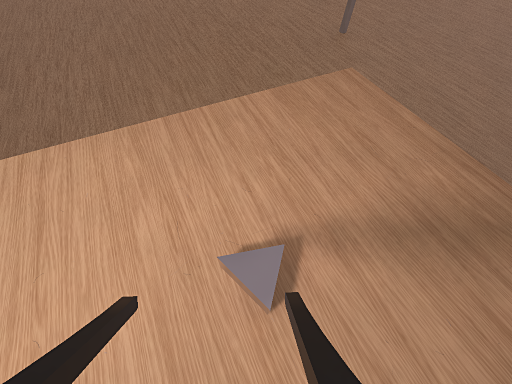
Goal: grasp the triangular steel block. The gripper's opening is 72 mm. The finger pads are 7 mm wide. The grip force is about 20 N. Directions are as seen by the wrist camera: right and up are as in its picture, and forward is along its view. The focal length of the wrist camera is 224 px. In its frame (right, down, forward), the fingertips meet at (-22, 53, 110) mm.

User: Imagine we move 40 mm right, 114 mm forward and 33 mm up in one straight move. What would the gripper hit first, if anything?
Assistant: Nothing

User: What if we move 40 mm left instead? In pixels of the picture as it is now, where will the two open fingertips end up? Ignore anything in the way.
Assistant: (54, 301) and (203, 298)

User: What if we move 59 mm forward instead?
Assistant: (179, 263) and (274, 261)

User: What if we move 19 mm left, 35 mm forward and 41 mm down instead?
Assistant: (137, 338) and (249, 334)

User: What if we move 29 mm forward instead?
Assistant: (162, 278) and (279, 276)

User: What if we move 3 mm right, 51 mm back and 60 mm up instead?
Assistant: (47, 166) and (322, 164)

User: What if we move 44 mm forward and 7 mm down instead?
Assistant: (171, 280) and (276, 278)

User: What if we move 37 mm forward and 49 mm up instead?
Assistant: (167, 198) and (277, 196)

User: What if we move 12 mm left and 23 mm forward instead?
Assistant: (138, 282) and (260, 280)
